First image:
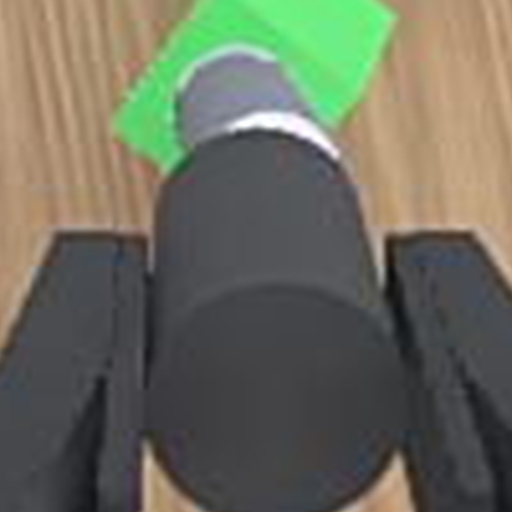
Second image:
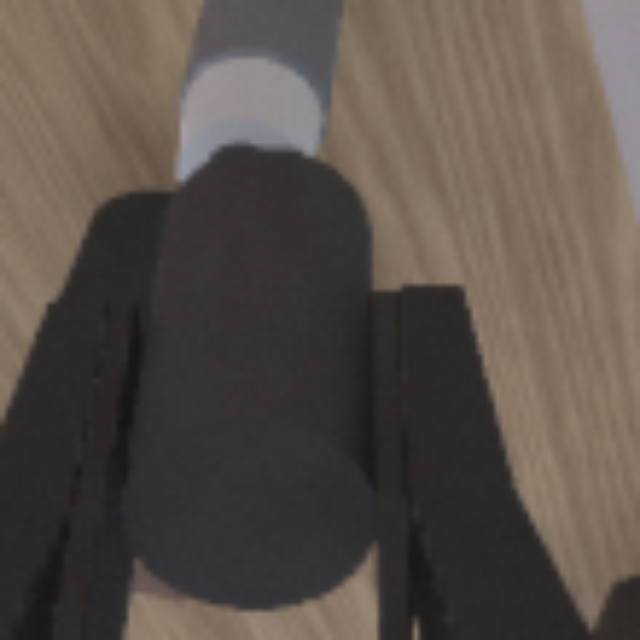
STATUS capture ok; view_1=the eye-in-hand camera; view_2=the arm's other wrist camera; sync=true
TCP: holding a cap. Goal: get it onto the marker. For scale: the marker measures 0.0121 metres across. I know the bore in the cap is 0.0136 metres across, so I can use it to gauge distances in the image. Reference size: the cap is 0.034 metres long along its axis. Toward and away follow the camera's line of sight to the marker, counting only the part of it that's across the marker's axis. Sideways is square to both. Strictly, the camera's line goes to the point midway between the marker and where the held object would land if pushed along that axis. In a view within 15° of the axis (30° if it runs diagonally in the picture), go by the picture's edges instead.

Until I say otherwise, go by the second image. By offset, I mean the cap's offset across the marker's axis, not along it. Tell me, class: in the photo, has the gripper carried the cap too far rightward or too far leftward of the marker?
It has carried it too far rightward.
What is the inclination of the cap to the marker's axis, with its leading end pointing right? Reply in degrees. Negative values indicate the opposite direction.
-2.6
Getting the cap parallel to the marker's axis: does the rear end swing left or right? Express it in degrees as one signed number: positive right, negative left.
-2.6
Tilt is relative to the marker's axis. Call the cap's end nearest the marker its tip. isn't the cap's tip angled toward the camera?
no
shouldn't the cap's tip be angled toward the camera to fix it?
yes
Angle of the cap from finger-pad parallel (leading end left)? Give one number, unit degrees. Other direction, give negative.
0.0
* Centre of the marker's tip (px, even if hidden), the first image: (291, 218)
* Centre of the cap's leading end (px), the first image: (257, 226)
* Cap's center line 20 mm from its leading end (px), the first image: (268, 323)
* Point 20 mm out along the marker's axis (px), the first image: (326, 286)
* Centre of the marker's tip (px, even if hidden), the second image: (234, 212)
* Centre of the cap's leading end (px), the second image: (267, 235)
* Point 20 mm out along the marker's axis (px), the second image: (203, 381)
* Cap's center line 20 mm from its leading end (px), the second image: (257, 389)
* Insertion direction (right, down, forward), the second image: [0.04, -0.54, 0.84]
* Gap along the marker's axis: 3 mm
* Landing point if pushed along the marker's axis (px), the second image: (271, 213)
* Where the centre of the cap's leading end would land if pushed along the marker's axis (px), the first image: (253, 217)
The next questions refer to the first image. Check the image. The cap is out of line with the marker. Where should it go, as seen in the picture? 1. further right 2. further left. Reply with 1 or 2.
1
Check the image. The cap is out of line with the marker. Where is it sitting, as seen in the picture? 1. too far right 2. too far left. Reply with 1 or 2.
2
